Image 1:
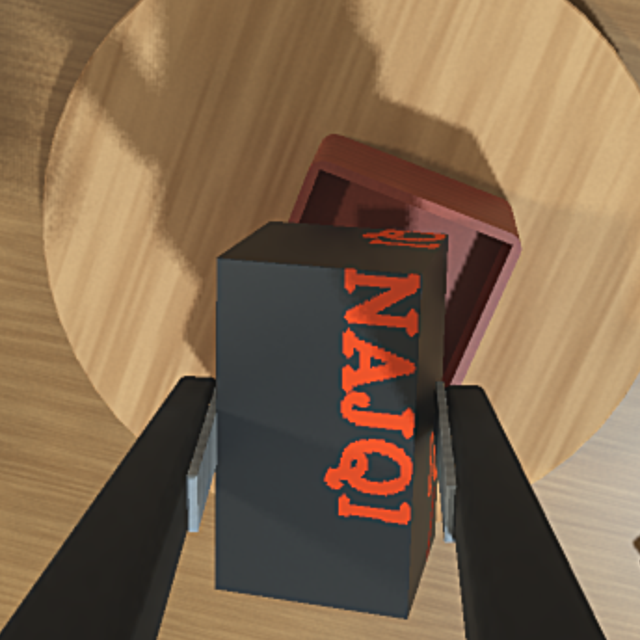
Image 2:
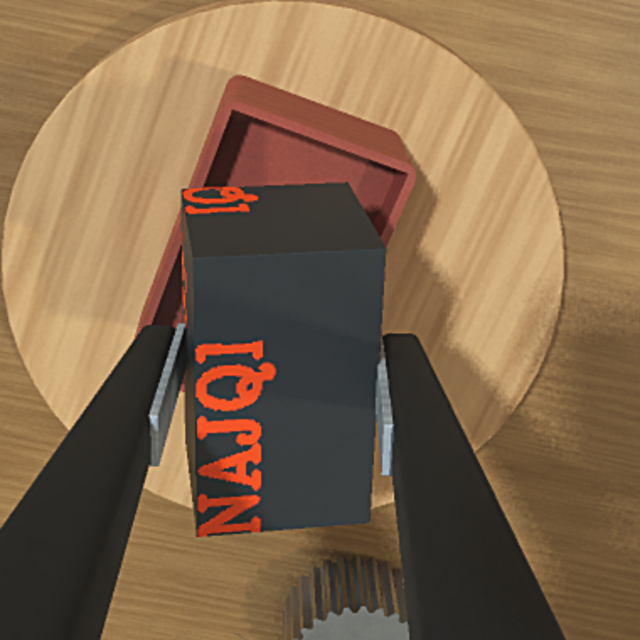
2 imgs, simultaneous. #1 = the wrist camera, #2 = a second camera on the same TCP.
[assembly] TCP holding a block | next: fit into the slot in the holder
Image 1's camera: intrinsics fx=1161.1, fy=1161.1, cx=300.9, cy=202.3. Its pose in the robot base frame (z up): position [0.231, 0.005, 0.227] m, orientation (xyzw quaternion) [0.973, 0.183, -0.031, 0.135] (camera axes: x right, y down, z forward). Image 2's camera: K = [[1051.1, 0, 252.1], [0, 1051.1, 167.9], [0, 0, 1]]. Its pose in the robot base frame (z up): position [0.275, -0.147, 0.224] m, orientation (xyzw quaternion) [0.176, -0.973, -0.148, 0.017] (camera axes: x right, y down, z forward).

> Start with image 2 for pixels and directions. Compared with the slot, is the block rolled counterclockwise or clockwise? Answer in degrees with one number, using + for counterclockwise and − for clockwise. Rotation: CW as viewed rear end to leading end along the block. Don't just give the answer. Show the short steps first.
Across its leading end, its midline runs from (182, 320) to (342, 311)
Matched to the slot, that would run from (187, 294) to (336, 335)
So it's rolled about 20° counterclockwise
Final answer: +20

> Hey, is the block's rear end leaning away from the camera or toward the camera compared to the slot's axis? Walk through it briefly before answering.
If it were straight, the block would be seen about 25° from end-on
It's seen about 30° from end-on
Its rear end leans 30 - 25 = 5° away from the camera, so its leading end points toward the camera
Final answer: away

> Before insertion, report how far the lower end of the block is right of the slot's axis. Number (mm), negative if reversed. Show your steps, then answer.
Leading end at (263, 315), slot at (267, 273)
Gap along the axis ≈ 15.8 mm
Pushed straight in, it lands at (264, 280)
Its miss has a component of 3.0 px left
Scale that way ≈ 5.13 px/mm
Offset = 3.0 / 5.13 = 0.6 mm
Final answer: -0.6

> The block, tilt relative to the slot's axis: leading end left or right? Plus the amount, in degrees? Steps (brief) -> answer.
Leading end at (263, 315)
20 mm back along its center line: (280, 375)
If it were straight, that would be at (262, 368)
The difference has a component of 18.4 px right
At about 6.14 px/mm, that's 18.4 / 6.14 = 3.0 mm
Its rear end leans asin(3.0 / 20) = 9° that way, so its leading end points left
Final answer: 9° left

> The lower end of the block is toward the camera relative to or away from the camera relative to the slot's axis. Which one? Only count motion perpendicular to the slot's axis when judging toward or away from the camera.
away

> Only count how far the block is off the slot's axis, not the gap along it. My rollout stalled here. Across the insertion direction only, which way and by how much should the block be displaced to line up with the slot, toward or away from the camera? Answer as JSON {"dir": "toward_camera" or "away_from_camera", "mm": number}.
{"dir": "toward_camera", "mm": 1.5}
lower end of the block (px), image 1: (353, 378)
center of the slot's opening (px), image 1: (355, 351)
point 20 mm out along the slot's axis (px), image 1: (347, 397)
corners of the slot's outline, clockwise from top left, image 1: (319, 169), (513, 245), (389, 520), (210, 449)
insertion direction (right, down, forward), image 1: [0.11, -0.25, 0.96]
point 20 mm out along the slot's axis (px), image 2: (266, 317)
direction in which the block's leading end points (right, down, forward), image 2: [-0.13, -0.36, 0.92]
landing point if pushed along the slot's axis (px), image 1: (359, 343)

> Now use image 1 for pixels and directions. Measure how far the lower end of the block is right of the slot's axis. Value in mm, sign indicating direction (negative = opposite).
+0.4

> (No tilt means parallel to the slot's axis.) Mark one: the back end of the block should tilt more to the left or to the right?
right

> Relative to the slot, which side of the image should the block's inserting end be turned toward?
Left
